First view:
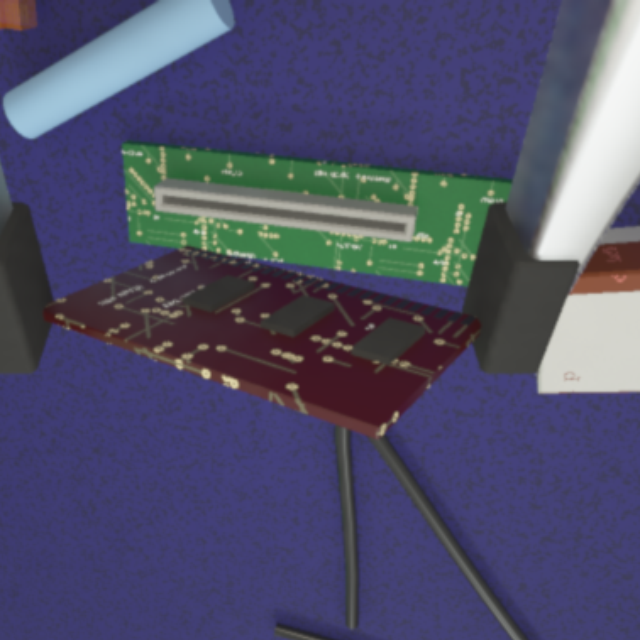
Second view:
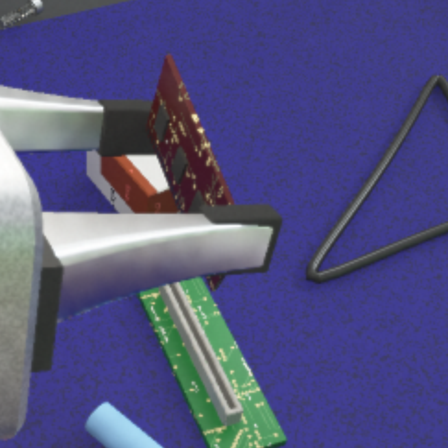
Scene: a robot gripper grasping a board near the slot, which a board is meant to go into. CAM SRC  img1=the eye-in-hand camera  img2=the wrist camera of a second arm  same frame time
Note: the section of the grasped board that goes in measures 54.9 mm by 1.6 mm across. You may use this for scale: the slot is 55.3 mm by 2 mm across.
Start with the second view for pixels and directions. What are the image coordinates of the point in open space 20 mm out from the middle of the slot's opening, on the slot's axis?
(207, 300)

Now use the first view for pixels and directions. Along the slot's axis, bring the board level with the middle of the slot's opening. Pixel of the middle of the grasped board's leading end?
(360, 200)

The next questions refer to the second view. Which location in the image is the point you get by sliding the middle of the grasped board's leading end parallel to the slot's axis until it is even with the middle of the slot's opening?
(166, 303)

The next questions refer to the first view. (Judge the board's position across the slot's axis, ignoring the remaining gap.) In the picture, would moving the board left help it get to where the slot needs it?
Yes

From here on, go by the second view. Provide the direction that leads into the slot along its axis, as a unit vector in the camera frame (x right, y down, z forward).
[-0.03, 0.59, 0.81]

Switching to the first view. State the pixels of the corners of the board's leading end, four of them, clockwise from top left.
(191, 245), (482, 317), (480, 327), (191, 254)

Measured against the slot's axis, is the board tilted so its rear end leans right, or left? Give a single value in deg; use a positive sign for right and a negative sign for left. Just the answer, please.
-19

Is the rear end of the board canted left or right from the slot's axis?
left

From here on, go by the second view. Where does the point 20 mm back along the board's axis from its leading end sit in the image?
(194, 173)

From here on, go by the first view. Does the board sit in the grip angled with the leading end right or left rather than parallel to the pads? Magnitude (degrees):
34° right

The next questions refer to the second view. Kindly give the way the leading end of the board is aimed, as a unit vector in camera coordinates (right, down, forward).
[-0.11, 0.29, 0.95]

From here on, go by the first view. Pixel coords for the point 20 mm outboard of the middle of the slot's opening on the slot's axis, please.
(254, 245)

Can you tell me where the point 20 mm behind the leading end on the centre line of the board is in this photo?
(249, 324)

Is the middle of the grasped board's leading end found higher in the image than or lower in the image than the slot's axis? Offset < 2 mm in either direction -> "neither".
higher

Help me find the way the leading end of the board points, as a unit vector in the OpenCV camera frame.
[0.57, -0.43, 0.71]

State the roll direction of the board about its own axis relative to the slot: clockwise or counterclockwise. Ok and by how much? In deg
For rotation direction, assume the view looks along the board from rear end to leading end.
2° counterclockwise

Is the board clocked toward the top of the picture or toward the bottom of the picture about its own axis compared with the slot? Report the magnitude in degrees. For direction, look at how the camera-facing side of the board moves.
2° up

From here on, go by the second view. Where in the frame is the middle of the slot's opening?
(199, 339)

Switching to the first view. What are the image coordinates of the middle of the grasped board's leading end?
(320, 282)

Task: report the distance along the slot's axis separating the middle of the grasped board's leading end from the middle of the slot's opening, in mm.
44

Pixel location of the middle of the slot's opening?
(278, 213)

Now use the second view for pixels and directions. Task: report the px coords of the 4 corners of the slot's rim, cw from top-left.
(166, 280), (172, 278), (235, 406), (229, 407)

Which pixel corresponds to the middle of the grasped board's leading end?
(179, 208)

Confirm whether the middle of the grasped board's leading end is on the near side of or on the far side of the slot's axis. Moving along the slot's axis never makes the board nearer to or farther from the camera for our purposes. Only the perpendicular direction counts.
far side

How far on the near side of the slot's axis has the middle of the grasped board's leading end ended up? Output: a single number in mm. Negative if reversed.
-13
